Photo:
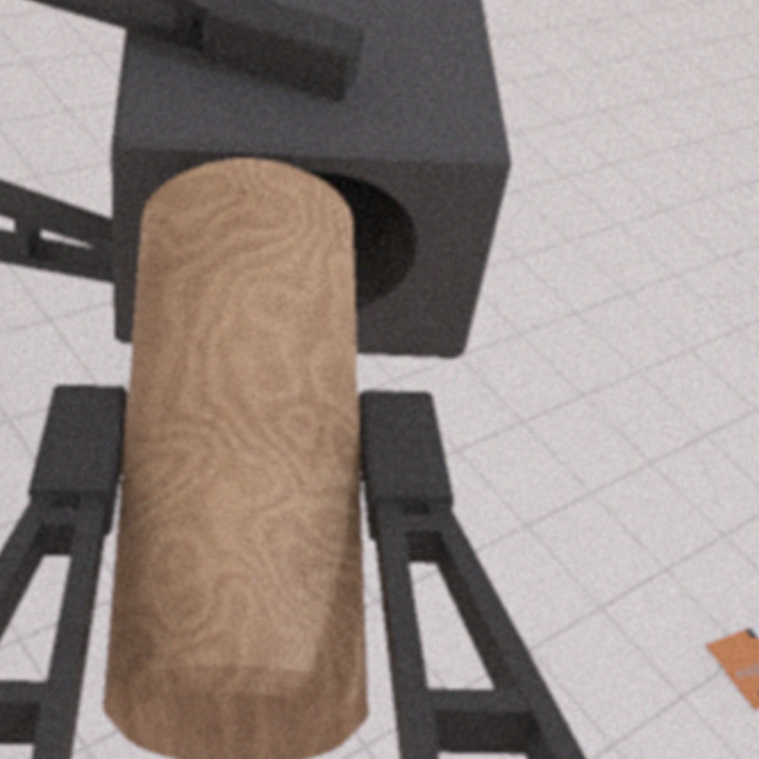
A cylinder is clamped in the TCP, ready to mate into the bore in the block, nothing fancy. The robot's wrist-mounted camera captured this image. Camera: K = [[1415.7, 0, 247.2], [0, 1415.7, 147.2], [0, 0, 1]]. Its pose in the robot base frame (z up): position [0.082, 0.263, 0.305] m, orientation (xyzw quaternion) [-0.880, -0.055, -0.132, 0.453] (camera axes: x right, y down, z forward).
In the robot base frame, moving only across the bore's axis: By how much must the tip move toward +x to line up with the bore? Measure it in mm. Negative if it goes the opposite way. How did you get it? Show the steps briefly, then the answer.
Move to the right ≈ 8.9 mm, along [0.95, -0.04, 0.30]
Move away from the viewer ≈ 10.6 mm, along [0.30, 0.12, -0.95]
x: 8.9 × 0.95 + 10.6 × 0.3 = 11.6 mm
So: 11.6

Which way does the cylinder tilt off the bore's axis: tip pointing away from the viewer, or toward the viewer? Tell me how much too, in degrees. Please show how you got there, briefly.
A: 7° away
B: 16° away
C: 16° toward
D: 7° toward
Tip at [247, 215]
50 mm back along its center line: [238, 572]
If it were straight, that would be at [241, 543]
The difference has a component of 31.8 px away from the viewer
At about 4.86 px/mm, that's 31.8 / 4.86 = 6.5 mm
Its rear end leans asin(6.5 / 50) = 7° that way, so its tip points toward the viewer
So: D

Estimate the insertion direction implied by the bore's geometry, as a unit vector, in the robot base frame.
[0.00, 0.99, 0.13]

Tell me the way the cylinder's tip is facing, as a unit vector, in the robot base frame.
[-0.03, 0.97, 0.25]

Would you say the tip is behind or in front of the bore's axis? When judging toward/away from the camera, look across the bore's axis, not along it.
In front

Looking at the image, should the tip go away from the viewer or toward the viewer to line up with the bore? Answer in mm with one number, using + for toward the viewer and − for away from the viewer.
-10.6

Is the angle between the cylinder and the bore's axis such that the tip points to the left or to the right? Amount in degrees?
0°

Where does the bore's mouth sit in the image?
[311, 247]

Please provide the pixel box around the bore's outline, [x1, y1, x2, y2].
[206, 171, 417, 316]

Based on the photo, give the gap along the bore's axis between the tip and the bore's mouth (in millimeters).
4.1
